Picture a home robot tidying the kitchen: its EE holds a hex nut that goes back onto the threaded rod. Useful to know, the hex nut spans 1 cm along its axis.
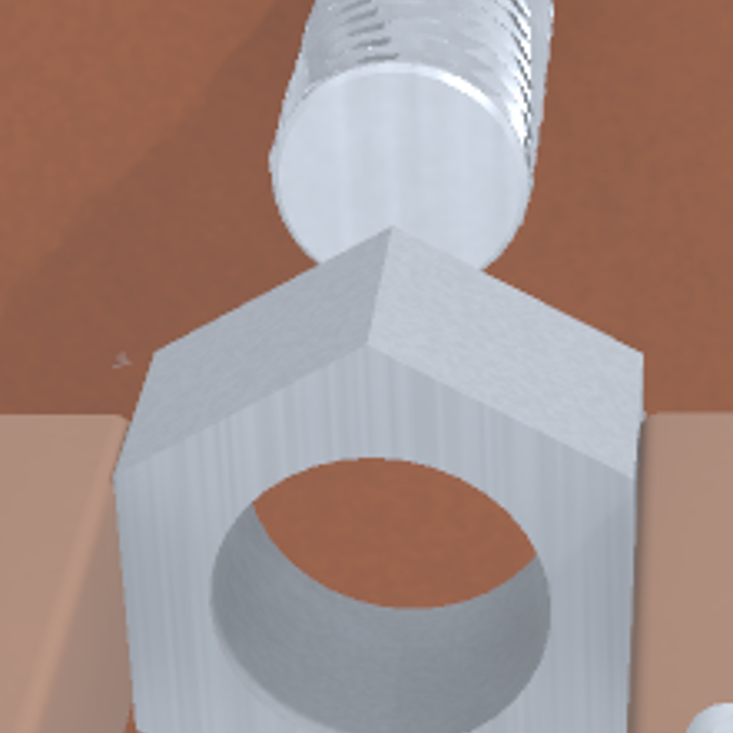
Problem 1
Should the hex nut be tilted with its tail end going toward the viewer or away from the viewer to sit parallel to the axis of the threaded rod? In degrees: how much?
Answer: 0°
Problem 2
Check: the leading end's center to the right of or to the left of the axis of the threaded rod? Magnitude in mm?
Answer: Right, 2.5 mm
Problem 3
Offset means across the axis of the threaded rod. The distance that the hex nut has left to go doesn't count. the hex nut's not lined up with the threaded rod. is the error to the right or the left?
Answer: to the right
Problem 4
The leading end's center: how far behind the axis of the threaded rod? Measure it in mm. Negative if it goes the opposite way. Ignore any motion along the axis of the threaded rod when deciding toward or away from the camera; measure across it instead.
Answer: 2.5
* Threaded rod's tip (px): [399, 183]
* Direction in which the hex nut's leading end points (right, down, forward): [0.02, -0.44, 0.90]
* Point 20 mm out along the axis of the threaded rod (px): [356, 396]
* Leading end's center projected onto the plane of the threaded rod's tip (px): [444, 242]
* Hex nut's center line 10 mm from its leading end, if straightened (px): [382, 604]
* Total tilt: 0°
